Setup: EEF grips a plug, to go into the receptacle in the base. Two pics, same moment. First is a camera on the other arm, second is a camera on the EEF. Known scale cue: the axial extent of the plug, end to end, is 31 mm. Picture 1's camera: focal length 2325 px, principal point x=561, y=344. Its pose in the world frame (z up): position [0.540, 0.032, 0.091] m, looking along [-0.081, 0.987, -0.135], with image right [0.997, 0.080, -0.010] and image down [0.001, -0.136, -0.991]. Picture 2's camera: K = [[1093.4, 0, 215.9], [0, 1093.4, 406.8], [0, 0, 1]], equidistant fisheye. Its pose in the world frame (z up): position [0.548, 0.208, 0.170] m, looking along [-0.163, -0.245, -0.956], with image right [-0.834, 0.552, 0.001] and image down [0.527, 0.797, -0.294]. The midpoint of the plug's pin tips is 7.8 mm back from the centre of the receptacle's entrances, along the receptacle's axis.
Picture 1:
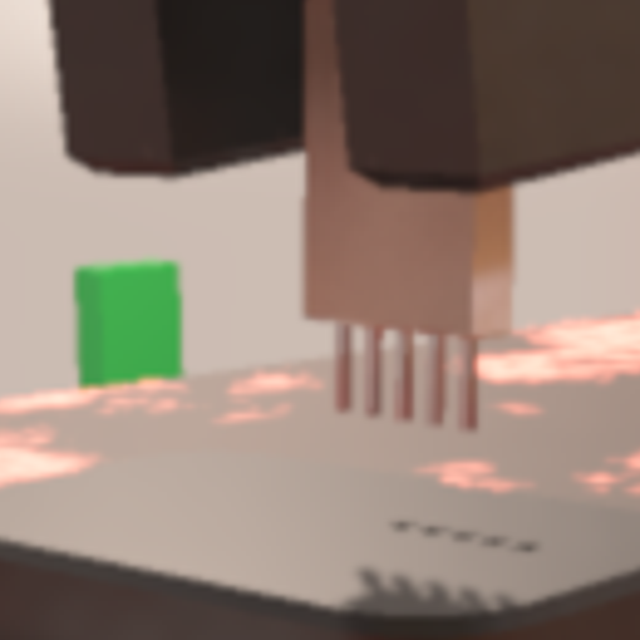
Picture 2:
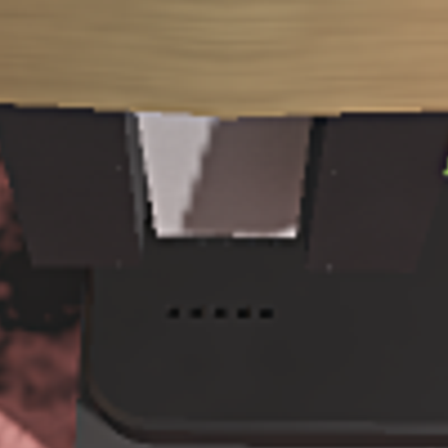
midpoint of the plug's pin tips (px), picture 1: x=403, y=420
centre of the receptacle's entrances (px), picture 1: x=462, y=536
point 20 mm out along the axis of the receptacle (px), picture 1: x=457, y=212
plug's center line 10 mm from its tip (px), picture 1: x=406, y=254
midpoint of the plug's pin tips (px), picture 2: x=226, y=243
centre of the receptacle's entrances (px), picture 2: x=219, y=311
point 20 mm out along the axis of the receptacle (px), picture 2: x=220, y=229
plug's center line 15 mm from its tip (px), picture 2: x=226, y=178
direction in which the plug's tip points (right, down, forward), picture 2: [0.01, 0.26, 0.97]
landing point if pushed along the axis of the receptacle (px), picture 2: x=226, y=273
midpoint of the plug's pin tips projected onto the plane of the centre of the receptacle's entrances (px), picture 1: x=405, y=547
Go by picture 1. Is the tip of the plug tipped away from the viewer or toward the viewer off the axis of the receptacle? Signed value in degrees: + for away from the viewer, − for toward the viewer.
-1
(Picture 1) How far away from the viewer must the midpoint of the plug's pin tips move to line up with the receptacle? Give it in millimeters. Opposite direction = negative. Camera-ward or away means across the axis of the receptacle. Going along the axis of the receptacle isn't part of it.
2.9
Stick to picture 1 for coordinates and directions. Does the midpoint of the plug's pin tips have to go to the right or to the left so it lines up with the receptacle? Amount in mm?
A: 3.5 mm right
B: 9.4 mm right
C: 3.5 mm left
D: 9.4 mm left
A
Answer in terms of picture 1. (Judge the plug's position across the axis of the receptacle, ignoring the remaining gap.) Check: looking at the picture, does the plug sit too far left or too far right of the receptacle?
Too far left
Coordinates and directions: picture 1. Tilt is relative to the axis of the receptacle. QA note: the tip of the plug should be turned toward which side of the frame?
Right
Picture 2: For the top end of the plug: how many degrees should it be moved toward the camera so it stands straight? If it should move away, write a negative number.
-2°
